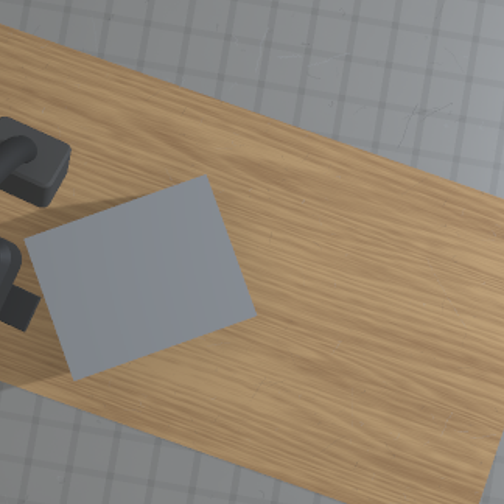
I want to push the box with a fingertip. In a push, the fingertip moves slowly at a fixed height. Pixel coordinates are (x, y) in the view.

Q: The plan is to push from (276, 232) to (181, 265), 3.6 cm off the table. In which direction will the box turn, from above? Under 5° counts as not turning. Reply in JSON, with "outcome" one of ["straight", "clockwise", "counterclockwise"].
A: {"outcome": "straight"}
